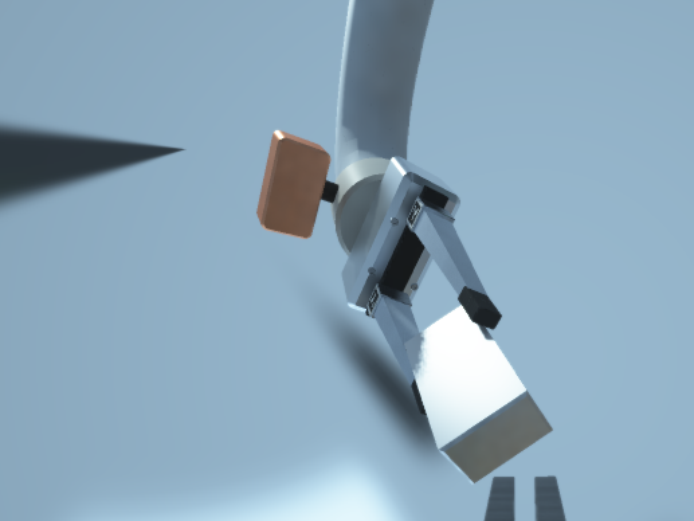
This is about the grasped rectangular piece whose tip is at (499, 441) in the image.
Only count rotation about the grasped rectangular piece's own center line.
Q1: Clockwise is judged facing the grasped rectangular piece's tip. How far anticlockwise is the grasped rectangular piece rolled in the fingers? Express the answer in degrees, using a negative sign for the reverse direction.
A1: -31.5
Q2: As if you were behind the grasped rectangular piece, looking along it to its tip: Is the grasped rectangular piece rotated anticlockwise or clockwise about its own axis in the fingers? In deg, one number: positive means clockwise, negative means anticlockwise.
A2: -31.5
